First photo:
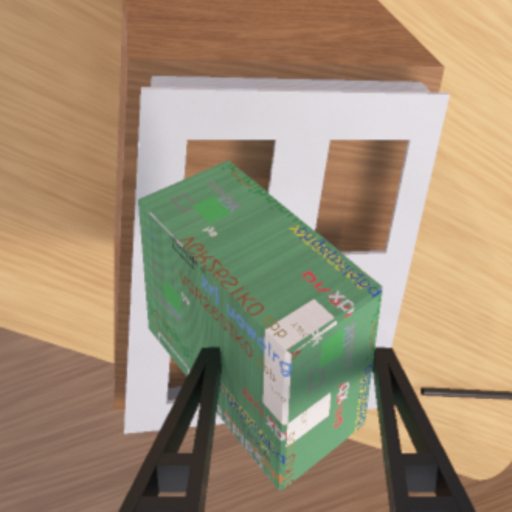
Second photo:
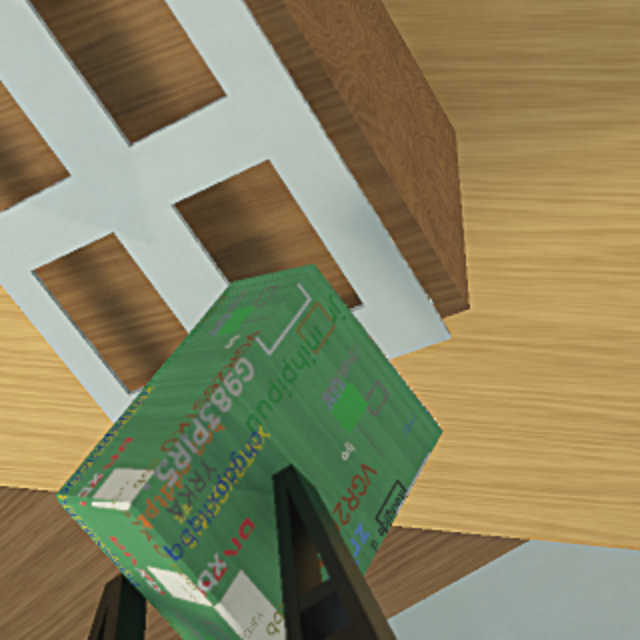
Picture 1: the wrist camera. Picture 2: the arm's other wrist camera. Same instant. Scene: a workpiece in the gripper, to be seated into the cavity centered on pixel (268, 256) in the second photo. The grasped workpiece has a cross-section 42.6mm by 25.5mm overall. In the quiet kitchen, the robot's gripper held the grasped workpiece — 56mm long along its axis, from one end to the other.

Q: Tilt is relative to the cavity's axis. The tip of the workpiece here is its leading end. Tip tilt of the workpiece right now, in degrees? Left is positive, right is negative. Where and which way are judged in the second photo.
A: -22.0°
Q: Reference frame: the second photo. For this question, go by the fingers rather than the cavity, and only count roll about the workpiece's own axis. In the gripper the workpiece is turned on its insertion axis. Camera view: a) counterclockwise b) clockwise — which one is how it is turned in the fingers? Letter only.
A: b
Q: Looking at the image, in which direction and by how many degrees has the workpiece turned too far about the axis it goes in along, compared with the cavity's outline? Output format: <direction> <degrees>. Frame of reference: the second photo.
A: counterclockwise 7.2
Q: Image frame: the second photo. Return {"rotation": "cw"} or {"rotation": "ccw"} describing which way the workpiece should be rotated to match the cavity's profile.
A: {"rotation": "cw"}
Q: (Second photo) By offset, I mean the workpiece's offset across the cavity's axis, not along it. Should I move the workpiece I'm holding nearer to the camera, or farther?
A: I should move it farther.
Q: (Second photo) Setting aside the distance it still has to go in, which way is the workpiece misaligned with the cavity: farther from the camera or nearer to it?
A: Nearer
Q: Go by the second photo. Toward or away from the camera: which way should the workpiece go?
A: Away from the camera
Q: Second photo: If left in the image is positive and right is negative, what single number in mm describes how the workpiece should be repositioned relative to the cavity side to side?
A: +17.6 mm
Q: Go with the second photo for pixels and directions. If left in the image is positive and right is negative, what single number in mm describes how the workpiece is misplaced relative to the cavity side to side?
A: -17.6 mm
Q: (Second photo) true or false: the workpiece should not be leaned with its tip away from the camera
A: false
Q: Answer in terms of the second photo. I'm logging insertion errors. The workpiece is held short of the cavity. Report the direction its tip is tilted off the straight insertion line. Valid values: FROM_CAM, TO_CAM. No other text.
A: TO_CAM
